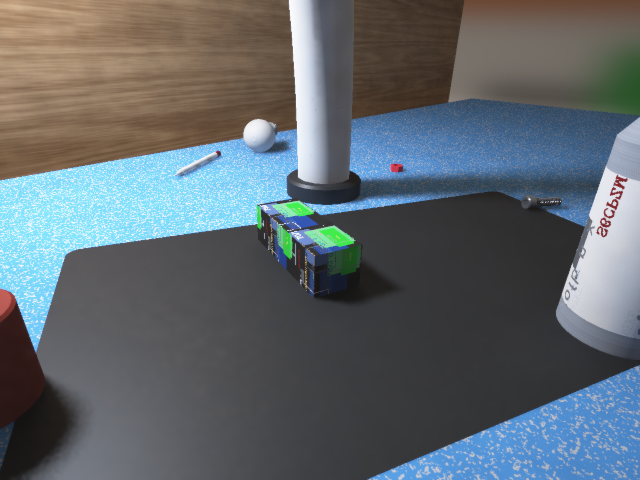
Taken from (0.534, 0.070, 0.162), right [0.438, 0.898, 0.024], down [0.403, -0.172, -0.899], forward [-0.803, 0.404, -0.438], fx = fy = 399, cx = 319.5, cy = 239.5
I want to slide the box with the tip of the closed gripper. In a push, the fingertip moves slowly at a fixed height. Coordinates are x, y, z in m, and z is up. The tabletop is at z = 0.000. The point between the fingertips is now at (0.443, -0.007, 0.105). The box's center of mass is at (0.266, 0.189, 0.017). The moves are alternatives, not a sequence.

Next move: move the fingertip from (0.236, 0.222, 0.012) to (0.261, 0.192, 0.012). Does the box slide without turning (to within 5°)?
No.

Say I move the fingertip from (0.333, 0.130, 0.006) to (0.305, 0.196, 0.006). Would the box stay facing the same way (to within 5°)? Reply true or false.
false

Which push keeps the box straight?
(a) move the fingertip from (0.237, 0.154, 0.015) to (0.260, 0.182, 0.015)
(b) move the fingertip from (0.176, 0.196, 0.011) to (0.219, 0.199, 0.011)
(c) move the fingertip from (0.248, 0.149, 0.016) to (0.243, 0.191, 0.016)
(b)

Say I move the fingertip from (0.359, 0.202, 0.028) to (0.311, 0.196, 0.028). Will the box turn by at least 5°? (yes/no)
no

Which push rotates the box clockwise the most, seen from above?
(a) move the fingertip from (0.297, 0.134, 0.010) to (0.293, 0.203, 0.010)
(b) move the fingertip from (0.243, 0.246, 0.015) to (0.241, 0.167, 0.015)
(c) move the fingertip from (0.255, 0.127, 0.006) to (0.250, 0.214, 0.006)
(c)

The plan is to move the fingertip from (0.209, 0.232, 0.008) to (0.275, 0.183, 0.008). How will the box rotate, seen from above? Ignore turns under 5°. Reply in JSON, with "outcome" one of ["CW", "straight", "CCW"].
{"outcome": "CCW"}

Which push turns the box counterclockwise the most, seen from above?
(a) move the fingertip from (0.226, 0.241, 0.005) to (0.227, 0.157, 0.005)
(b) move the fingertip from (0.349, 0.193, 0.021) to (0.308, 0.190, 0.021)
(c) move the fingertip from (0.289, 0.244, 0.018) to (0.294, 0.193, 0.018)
(a)
